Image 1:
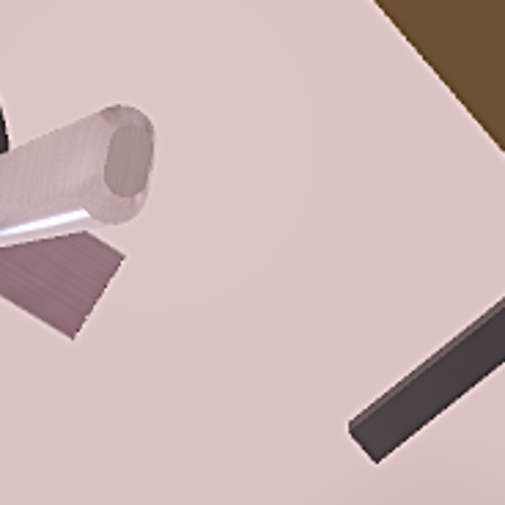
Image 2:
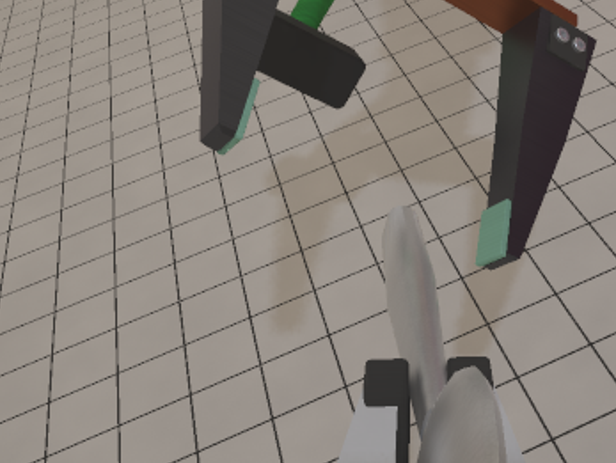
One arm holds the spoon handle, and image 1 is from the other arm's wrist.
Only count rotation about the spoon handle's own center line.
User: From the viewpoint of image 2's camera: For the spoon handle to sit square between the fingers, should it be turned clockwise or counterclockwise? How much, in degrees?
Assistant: 18° counterclockwise

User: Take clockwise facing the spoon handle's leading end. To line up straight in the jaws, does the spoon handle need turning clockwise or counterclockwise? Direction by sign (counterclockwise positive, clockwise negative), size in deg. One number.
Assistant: -18

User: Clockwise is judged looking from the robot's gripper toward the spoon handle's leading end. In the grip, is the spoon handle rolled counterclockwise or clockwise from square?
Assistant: clockwise
